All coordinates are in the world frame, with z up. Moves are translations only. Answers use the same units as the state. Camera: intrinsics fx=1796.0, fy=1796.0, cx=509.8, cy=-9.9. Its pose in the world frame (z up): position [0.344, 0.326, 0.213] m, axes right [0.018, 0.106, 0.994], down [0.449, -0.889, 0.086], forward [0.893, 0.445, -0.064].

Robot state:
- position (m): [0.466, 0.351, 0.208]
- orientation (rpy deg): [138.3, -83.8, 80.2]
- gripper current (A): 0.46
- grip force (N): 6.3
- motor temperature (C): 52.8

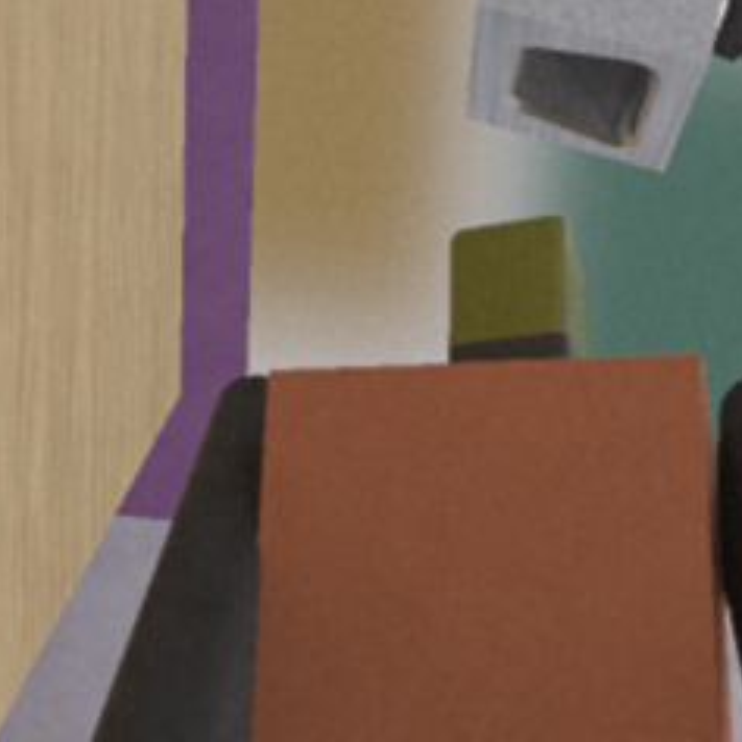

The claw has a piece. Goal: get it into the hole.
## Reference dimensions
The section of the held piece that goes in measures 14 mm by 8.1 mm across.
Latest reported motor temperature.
52.8 C
